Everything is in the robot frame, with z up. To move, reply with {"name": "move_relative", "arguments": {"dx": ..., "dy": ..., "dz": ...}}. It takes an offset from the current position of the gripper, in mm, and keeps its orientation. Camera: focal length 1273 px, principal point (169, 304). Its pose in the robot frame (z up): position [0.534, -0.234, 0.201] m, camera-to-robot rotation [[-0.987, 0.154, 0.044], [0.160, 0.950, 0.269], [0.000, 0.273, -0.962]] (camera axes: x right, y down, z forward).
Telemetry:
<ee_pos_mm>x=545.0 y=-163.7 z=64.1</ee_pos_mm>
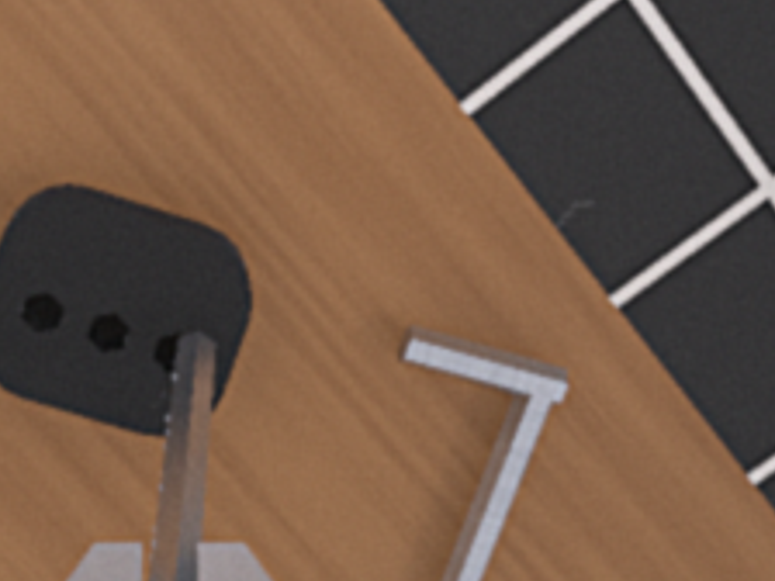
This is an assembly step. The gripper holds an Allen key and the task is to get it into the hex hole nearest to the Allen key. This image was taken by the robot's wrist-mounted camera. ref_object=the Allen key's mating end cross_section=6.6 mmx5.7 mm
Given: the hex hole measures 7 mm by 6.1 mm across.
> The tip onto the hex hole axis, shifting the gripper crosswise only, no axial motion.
{"name": "move_relative", "arguments": {"dx": 3.6, "dy": 1.0, "dz": 0.0}}
